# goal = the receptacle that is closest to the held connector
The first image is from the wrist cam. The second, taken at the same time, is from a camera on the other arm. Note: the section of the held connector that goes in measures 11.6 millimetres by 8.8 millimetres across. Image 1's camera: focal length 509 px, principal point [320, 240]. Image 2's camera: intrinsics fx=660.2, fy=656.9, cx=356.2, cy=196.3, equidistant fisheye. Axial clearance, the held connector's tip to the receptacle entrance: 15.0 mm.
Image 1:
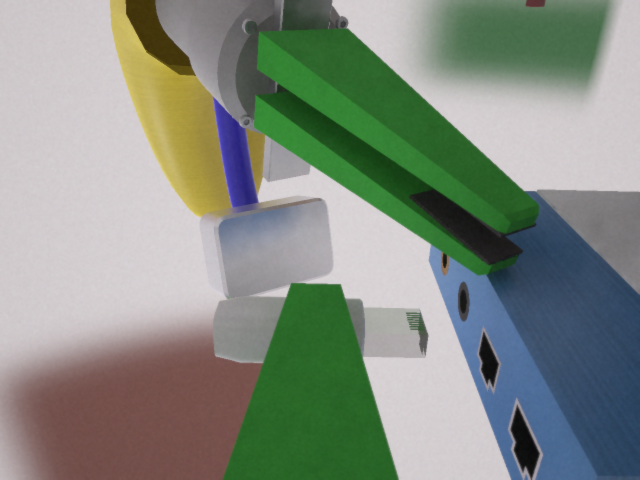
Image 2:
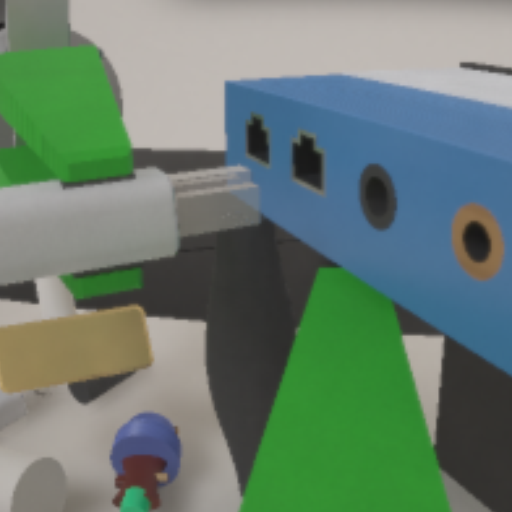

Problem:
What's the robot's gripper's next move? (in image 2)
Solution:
Roll the held connector 3° clockwise, as seen from its rear end. Move the held connector 4.4 mm up in the image and 4.8 mm away from the camera. Then push it straight in.
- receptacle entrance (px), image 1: [488, 358]
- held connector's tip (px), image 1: [422, 332]
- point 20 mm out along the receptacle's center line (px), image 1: [404, 356]
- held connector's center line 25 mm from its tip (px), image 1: [321, 330]
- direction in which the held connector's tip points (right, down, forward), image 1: [1.00, 0.02, 0.01]
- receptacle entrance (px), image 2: [307, 165]
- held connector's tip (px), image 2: [247, 197]
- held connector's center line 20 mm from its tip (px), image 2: [138, 214]
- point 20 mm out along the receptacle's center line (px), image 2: [209, 178]
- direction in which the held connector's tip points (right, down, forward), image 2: [0.85, -0.14, 0.51]
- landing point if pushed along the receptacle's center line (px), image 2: [322, 186]
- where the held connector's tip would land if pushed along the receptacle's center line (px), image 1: [483, 333]
